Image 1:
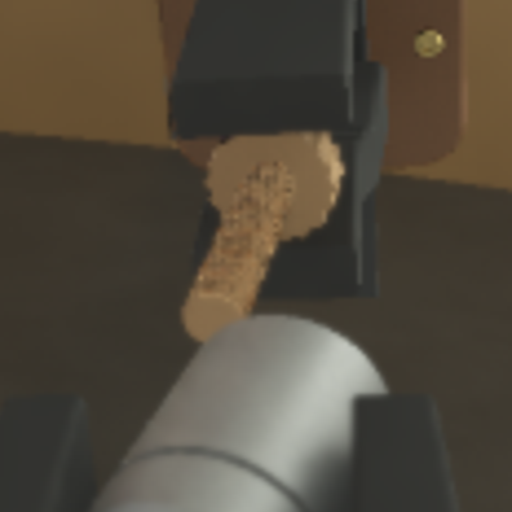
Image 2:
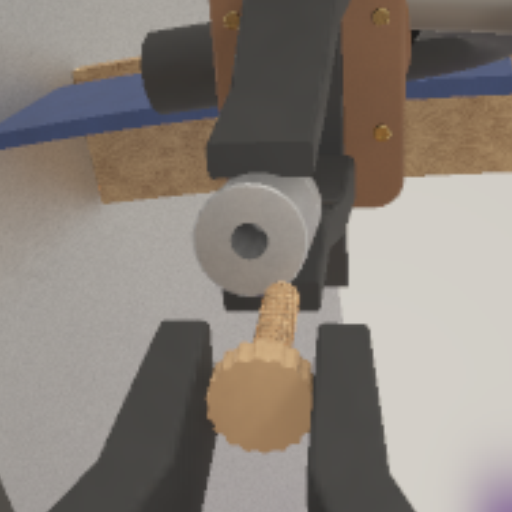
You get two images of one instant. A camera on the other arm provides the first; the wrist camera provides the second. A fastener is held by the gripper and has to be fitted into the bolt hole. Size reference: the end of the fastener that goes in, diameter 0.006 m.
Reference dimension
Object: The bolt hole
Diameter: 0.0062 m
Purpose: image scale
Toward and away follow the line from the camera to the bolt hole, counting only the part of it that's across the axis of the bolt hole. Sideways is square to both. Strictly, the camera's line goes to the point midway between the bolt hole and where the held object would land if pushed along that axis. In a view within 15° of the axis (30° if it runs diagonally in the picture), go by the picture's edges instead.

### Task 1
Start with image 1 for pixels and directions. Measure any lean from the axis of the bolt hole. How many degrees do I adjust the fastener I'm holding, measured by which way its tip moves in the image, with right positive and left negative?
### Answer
-7°
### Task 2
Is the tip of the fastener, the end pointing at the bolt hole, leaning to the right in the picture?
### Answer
Yes
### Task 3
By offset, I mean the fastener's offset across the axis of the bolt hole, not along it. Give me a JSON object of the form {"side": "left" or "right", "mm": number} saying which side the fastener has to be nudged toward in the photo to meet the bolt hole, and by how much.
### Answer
{"side": "right", "mm": 10}
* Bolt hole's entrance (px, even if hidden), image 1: (290, 405)
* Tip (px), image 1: (212, 320)
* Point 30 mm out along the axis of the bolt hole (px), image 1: (371, 258)
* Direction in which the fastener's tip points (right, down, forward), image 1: [-0.14, 0.64, -0.76]
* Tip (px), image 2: (281, 297)
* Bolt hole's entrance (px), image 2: (249, 241)
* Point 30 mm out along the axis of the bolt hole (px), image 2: (213, 295)
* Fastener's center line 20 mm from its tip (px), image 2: (270, 356)
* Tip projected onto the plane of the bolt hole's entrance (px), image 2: (284, 290)
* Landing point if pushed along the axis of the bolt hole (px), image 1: (197, 341)
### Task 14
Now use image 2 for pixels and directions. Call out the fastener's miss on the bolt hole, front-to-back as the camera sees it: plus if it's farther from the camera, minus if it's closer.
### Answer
+5 mm
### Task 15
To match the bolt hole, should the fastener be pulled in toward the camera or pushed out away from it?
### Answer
Pulled in
